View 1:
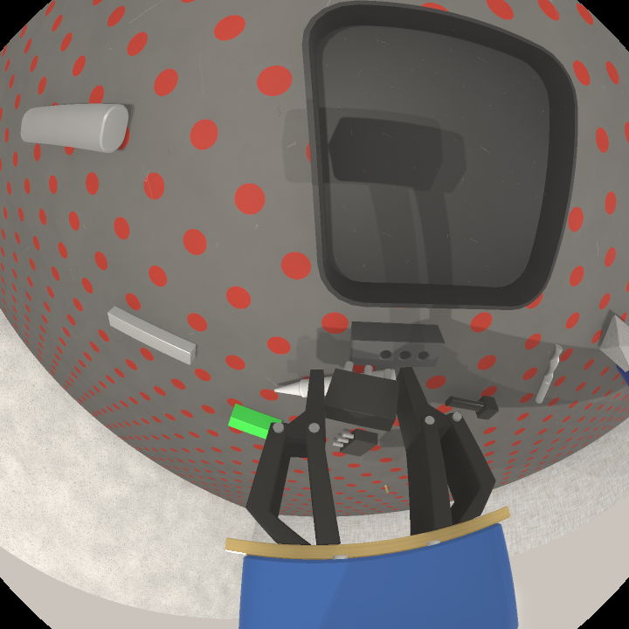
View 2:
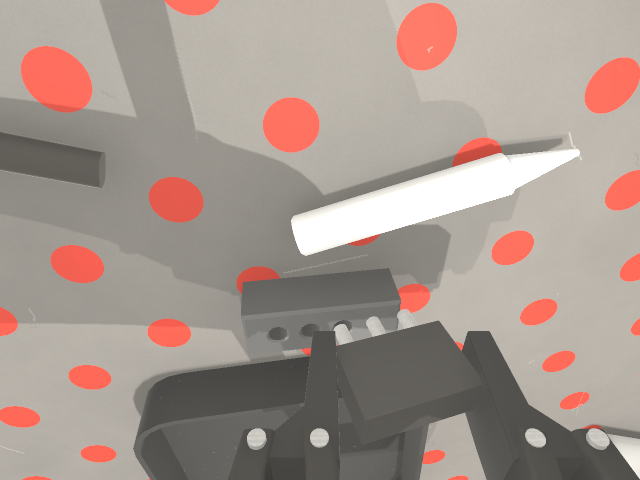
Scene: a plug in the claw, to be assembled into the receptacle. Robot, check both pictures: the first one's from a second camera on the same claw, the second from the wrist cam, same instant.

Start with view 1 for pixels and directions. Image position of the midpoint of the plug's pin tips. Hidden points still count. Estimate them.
(368, 367)
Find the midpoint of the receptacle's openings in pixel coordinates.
(404, 355)
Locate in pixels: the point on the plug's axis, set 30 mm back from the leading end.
(360, 407)
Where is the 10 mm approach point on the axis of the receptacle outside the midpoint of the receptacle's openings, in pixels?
(407, 368)
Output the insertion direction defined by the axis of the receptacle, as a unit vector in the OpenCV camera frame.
[0.11, -0.58, 0.81]
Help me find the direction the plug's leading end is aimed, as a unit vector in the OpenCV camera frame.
[0.30, -0.56, 0.77]
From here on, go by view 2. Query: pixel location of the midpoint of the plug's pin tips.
(372, 321)
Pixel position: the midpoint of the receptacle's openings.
(310, 331)
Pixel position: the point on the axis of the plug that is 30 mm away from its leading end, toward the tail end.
(412, 392)
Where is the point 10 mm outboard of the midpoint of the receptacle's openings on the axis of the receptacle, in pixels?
(313, 353)
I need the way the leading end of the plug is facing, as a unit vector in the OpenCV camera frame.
[-0.30, -0.56, 0.77]
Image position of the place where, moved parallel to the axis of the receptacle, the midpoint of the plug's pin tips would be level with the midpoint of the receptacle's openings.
(369, 312)
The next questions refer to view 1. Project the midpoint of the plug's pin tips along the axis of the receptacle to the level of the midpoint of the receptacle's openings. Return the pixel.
(368, 362)
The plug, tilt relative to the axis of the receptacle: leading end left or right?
right
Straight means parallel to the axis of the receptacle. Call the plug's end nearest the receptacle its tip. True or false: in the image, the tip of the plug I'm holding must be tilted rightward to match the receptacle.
False
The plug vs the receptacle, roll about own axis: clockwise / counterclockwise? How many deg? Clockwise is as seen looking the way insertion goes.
clockwise, 2°
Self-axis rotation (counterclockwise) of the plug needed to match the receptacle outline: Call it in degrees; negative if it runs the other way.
2
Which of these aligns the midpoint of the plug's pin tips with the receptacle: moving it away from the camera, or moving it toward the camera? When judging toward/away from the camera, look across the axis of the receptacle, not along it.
toward
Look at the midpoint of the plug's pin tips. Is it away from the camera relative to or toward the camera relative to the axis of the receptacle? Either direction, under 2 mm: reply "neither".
neither
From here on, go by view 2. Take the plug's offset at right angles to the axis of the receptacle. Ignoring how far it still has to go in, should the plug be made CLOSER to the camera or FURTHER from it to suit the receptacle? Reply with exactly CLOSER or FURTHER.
FURTHER
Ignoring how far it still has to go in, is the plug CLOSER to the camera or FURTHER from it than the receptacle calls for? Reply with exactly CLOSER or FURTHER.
CLOSER
